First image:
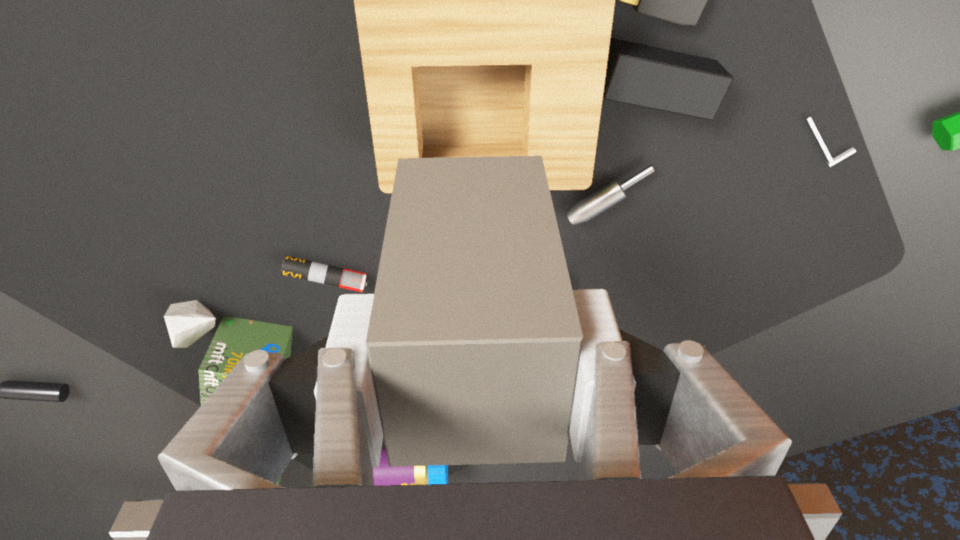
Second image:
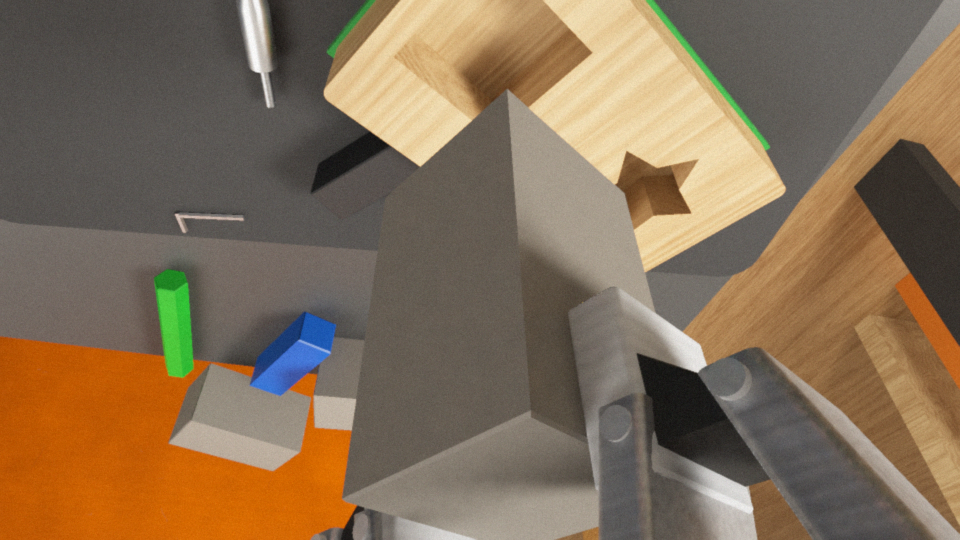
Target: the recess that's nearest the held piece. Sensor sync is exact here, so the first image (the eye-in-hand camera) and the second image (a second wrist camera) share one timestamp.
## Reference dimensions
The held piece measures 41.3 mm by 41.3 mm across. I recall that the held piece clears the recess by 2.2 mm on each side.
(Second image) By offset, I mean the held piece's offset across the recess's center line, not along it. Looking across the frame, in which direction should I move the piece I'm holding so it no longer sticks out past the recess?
To the left.
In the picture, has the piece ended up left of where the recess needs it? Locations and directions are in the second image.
No
